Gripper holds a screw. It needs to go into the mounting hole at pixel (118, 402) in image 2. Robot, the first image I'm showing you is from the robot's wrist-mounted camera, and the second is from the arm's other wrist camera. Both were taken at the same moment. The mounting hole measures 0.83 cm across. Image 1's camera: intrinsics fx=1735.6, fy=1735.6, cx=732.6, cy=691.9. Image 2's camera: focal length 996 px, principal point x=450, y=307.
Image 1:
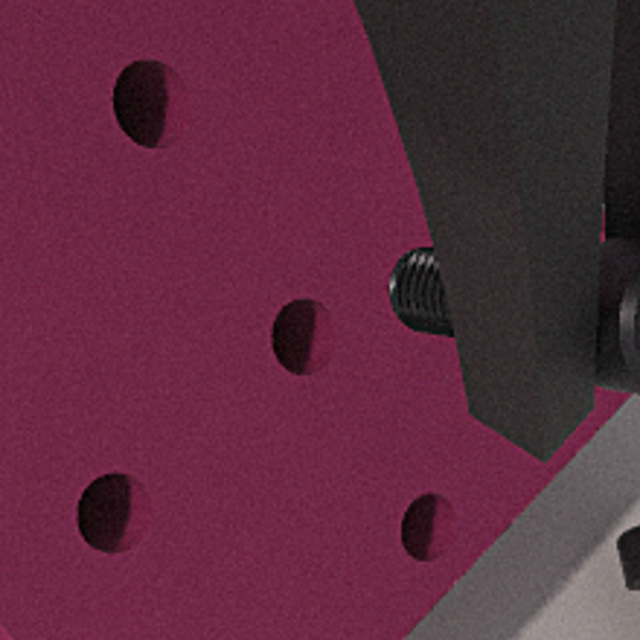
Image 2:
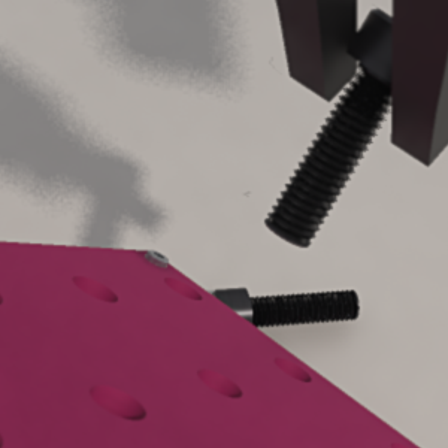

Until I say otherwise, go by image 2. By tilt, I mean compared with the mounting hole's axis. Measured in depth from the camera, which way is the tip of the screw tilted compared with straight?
Away from the camera
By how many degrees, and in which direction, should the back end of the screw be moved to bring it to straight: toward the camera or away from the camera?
2.2°, away from the camera
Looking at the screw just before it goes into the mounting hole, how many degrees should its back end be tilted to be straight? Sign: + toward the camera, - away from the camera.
-2.2°
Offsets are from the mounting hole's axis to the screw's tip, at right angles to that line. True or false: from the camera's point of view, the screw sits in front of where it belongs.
False
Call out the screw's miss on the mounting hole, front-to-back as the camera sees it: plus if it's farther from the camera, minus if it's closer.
+16.2 mm
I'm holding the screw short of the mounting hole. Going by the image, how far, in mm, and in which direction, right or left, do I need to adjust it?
8.4 mm, left
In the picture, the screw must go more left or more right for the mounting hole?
More left
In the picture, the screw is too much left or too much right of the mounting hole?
Too much right
